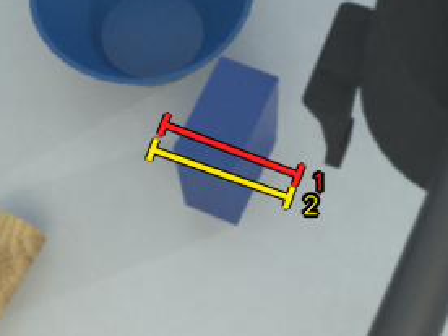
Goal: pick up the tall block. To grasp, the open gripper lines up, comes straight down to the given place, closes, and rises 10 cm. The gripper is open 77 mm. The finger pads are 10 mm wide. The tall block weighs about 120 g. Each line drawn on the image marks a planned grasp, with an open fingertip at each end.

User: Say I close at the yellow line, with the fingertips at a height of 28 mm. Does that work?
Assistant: Yes.
